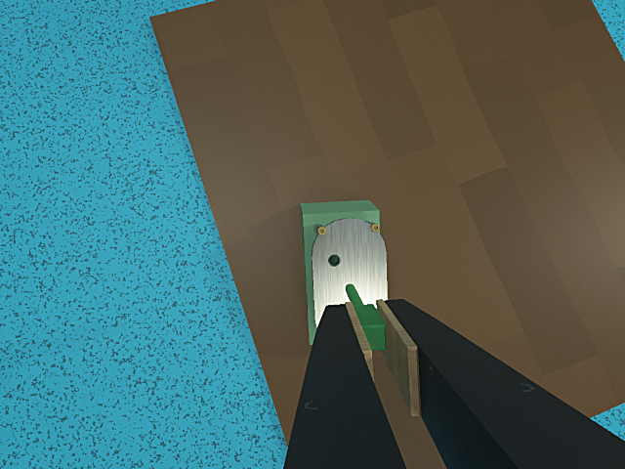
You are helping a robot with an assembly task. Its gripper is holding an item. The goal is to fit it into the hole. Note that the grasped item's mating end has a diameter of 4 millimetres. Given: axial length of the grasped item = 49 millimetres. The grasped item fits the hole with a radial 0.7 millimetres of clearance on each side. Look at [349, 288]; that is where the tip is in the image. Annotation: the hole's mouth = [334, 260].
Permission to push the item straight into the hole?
Not yet. Swing the item's rear end 4 deg right, pivoting on its tip. Move the item 4.7 mm up in the image. Then slide it straight in.
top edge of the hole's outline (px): [334, 255]
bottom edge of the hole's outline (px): [334, 265]
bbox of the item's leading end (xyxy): [344, 283, 354, 293]
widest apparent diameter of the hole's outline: 11 px
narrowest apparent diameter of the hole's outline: 10 px
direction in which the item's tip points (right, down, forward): [-0.01, -0.11, 0.99]
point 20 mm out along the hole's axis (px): [341, 267]
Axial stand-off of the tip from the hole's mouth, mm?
Hard to tell from nearly end-on: probably 29 to 47 mm. A side view would help.
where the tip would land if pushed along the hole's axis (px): [335, 269]
